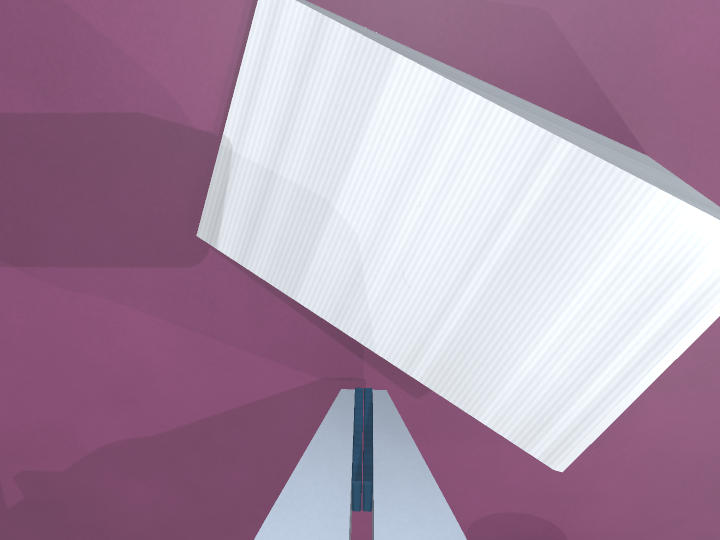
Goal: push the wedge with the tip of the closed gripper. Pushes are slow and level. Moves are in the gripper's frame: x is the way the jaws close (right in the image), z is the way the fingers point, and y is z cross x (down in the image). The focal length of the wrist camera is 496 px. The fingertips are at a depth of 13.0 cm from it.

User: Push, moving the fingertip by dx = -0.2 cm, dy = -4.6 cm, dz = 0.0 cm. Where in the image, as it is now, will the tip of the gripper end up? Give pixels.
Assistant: (355, 248)

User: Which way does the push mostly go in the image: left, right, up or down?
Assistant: up

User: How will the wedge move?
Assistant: It slides, and turns clockwise by about 25° (seen from above).
